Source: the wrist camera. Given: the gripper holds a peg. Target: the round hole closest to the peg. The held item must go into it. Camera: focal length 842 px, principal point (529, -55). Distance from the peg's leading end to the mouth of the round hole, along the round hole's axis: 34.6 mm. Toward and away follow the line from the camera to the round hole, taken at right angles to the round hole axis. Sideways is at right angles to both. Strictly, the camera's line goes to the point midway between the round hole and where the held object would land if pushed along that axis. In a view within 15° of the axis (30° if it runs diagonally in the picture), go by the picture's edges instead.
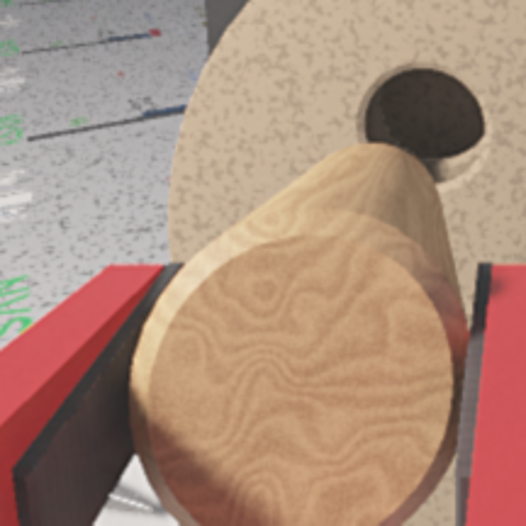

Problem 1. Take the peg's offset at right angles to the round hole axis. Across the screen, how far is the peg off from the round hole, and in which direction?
1 mm to the left
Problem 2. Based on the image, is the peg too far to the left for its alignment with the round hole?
Yes
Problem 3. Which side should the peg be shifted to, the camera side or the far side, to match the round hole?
The camera side, 7 mm.
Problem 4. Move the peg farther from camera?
No
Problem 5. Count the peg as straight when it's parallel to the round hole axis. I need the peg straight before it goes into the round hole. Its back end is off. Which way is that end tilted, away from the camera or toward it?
Toward the camera.
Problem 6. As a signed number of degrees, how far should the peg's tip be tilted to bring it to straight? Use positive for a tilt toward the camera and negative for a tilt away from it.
+21°
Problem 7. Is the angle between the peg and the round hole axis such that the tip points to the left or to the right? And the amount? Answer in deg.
1 degree left
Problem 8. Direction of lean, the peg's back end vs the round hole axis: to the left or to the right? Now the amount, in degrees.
1 degree right
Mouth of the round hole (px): (423, 129)
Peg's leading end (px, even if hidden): (368, 217)
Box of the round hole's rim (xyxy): [363, 69, 484, 187]
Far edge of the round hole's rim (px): (395, 179)
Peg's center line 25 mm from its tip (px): (360, 239)
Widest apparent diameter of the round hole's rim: 124 px
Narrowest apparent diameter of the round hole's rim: 116 px
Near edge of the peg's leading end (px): (400, 160)
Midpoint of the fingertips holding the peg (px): (333, 309)
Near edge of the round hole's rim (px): (452, 77)
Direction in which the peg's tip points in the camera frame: [-0.13, 0.17, 0.98]
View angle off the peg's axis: 9 degrees
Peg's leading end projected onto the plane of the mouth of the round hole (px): (406, 151)
